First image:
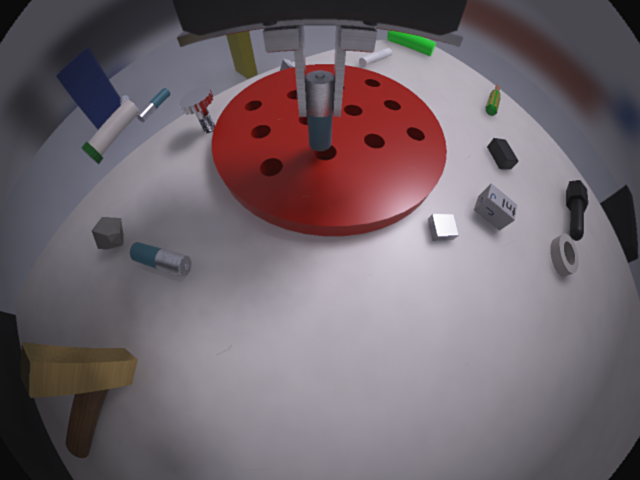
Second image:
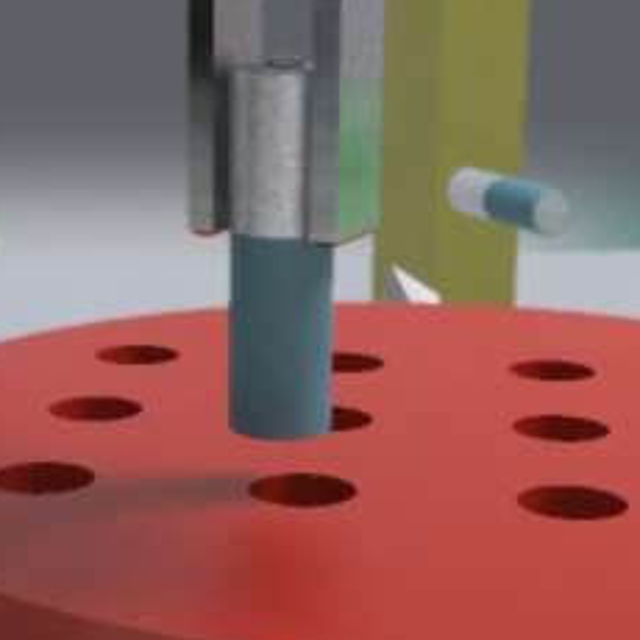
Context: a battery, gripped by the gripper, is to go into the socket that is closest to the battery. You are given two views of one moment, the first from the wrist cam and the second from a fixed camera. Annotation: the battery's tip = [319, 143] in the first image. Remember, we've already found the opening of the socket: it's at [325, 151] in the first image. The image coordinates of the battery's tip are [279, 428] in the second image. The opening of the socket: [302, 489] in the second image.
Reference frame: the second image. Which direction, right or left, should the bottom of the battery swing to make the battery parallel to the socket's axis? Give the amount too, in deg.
0.0 degrees
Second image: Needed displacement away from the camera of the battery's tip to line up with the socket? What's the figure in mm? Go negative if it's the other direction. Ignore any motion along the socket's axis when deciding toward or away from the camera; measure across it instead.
-1.2
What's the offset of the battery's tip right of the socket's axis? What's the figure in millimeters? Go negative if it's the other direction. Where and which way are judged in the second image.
-3.4
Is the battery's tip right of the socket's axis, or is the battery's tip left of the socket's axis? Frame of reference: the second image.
left
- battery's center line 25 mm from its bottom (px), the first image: [319, 113]
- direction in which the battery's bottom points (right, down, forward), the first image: [0.00, 0.35, 0.94]
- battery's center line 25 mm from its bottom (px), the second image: [281, 252]
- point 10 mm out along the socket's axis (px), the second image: [303, 421]
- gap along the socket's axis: 8.6 mm
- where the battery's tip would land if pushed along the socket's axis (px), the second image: [278, 486]
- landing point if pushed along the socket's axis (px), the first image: [319, 152]
